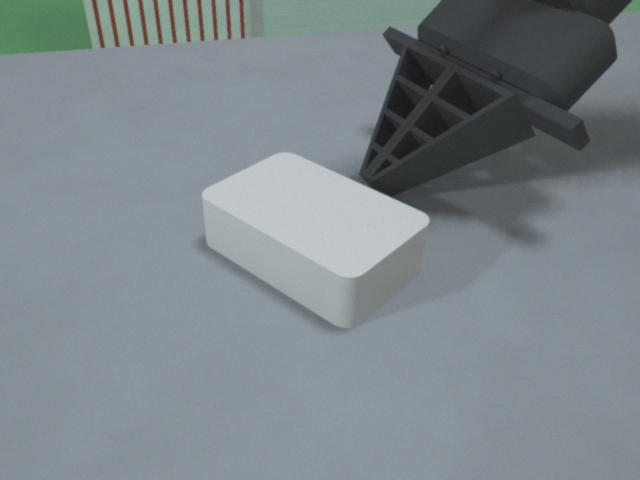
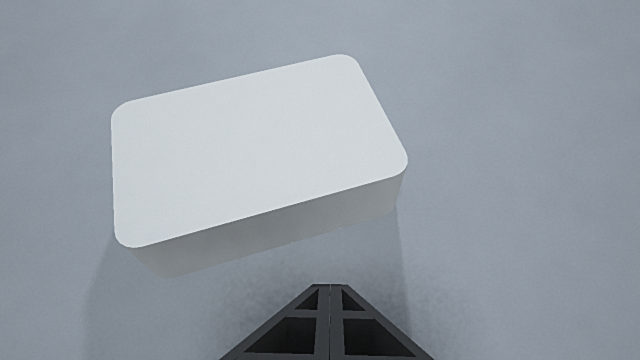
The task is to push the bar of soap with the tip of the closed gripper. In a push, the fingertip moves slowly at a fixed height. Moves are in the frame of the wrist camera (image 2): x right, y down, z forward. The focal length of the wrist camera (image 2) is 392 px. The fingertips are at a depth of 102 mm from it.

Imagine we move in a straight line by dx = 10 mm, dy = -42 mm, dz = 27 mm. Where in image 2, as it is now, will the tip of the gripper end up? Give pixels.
(358, 154)

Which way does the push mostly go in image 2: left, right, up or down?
up

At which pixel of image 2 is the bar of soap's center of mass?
(258, 158)

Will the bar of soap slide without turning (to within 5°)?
No
